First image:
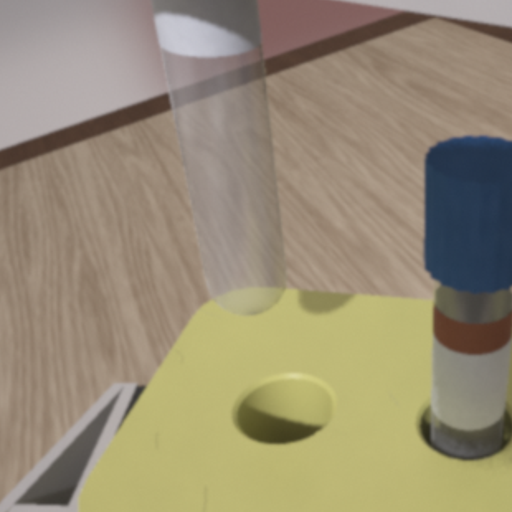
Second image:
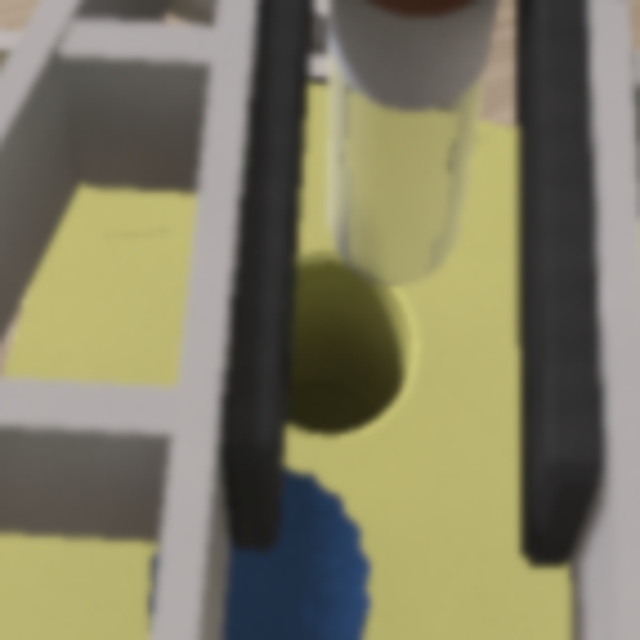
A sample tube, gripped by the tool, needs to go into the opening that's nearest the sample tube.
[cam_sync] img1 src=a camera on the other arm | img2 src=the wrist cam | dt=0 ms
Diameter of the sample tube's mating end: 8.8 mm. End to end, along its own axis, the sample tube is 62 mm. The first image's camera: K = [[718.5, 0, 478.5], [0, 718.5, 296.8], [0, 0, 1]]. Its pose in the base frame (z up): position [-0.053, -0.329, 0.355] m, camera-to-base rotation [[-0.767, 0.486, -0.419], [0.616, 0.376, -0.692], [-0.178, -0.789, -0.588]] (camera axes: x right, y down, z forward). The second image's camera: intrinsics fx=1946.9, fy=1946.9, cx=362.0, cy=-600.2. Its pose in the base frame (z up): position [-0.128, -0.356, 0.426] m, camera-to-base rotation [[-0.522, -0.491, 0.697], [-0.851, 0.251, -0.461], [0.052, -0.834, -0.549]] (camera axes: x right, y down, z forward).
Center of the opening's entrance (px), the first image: (285, 406)
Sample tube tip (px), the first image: (251, 307)
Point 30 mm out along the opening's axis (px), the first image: (254, 185)
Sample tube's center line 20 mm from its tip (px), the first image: (227, 148)
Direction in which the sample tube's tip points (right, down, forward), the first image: [-0.07, 0.80, 0.60]
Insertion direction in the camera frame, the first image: [-0.05, 0.82, 0.57]
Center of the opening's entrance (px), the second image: (329, 343)
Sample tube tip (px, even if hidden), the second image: (392, 235)
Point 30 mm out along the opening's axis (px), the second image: (348, 172)
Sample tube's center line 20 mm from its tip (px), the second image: (403, 111)
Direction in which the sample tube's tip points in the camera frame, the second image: [-0.02, 0.68, 0.74]
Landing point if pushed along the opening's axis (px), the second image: (381, 301)
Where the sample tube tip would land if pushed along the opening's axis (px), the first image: (264, 387)
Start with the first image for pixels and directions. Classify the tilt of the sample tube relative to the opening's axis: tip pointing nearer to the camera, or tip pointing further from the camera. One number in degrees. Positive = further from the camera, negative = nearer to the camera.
2
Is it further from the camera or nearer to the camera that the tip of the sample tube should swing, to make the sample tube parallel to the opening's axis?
Nearer
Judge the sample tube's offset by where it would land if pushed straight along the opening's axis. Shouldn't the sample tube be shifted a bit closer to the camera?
Yes
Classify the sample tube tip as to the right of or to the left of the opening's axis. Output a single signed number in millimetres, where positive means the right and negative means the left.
-2.1
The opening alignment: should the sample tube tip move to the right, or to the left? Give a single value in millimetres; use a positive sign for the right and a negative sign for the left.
2.1
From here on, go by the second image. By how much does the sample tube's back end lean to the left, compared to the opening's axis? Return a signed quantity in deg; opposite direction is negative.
1
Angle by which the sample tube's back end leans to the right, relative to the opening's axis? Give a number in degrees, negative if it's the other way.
-1
